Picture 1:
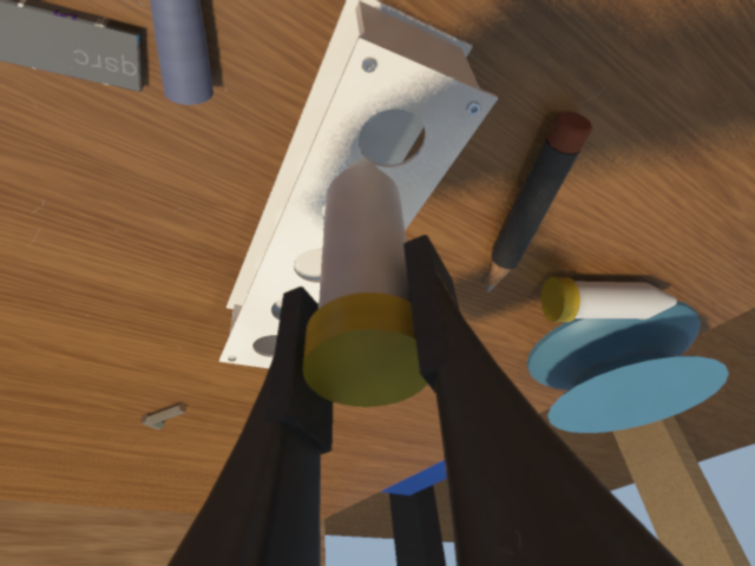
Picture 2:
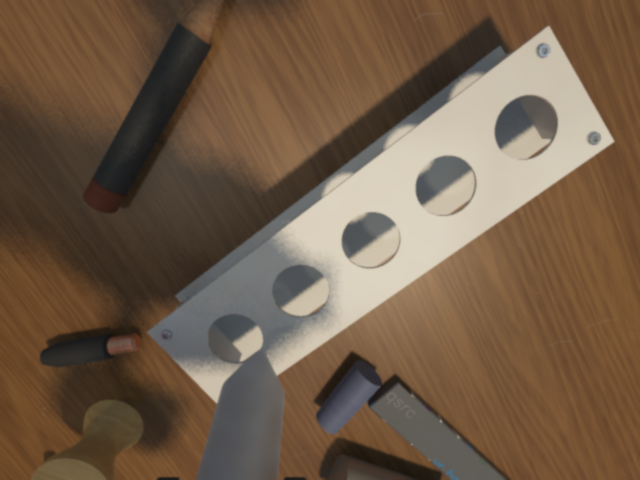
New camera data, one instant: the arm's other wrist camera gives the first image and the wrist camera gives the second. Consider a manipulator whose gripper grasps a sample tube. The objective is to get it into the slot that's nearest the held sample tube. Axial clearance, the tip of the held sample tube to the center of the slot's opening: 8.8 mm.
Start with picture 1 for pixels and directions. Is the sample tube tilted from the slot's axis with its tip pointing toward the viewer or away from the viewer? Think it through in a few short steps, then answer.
If it were straight, the sample tube would be seen about 38° from end-on
It's seen about 30° from end-on
Its rear end leans 38 - 30 = 8° toward the viewer, so its tip points away from the viewer
=> Away
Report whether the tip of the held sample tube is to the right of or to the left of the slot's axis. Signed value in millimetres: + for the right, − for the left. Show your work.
Tip at (361, 165), slot at (392, 139)
Gap along the axis ≈ 8.8 mm
Pushed straight in, it lands at (359, 149)
Its miss has a component of 33.5 px to the left
Scale that way ≈ 3.08 px/mm
Offset = 33.5 / 3.08 = 10.9 mm
=> -10.9
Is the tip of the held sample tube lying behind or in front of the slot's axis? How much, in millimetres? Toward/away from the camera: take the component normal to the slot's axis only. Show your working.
Picture 1: tip at (361, 165), slot at (392, 139)
Picture 2: tip at (259, 356), slot at (235, 339)
Let g be the gap along the axis, d the offset away from picture 1's camera, and s the offset to the right in picture 1
s ≈ -10.9 mm
In picture 1 it looks 5.7 mm out along the axis: 0.58 g + 0.82 d + 0.05 s = 5.7
In picture 2 it looks 3.3 mm out along the axis: 0.52 g - 0.85 d + 0.01 s = 3.3
Solving: g = 8.8 mm, d = 1.4 mm
=> Behind, 1.4 mm
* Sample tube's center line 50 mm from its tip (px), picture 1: (365, 274)
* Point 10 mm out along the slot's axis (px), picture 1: (395, 158)
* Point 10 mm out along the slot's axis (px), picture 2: (230, 353)
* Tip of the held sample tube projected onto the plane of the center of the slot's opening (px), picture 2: (262, 344)
